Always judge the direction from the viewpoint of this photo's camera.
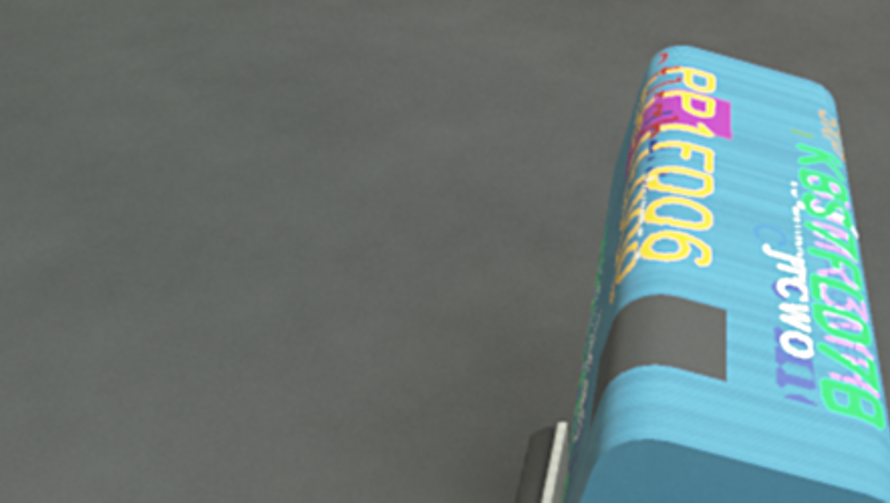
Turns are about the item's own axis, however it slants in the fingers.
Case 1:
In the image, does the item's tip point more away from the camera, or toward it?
Away
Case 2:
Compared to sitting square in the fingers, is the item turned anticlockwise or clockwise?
Clockwise
